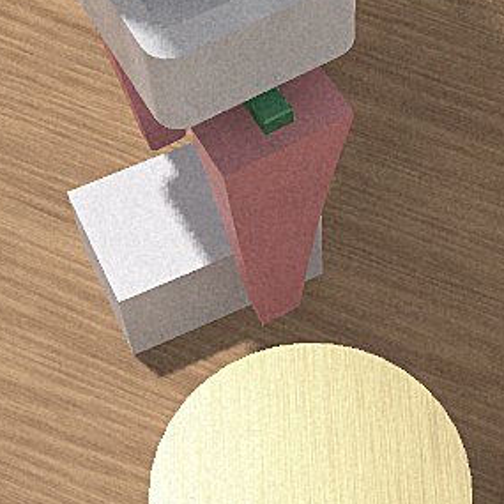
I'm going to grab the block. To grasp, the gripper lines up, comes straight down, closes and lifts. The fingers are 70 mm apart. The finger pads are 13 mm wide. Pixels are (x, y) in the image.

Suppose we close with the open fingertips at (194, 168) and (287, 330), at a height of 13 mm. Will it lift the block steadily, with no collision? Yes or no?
Yes
